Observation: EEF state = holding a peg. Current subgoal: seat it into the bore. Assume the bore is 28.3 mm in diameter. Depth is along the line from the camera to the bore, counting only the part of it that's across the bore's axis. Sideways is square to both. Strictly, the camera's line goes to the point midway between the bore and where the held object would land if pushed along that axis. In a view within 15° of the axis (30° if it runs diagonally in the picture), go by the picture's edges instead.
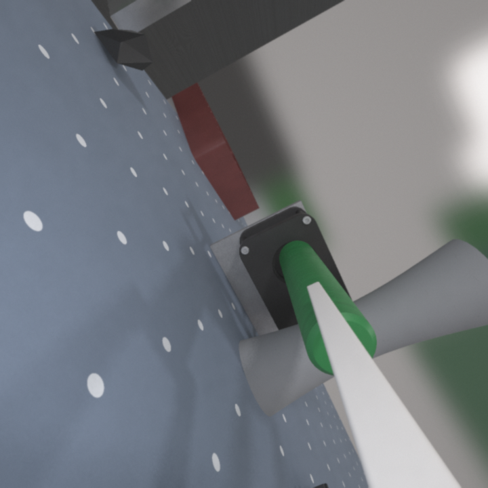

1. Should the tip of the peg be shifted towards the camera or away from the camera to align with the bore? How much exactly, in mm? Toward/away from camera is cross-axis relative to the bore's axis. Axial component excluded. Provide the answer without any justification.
3.8 mm away
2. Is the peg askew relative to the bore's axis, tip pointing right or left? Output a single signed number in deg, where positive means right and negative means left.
+0.8
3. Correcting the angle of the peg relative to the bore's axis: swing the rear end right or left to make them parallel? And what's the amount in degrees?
0.8° right
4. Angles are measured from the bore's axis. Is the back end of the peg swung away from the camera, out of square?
No
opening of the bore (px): [295, 263]
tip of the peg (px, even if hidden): [296, 257]
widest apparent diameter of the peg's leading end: 30 px
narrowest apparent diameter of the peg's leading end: 28 px
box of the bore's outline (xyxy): [275, 243, 315, 282]
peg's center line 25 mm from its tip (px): [302, 267]
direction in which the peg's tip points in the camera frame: [0.02, -0.22, 0.98]
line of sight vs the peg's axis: 16.8°
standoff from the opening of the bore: 0.5 mm
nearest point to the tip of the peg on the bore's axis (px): [295, 263]
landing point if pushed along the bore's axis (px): [296, 257]
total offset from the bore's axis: 4.8 mm
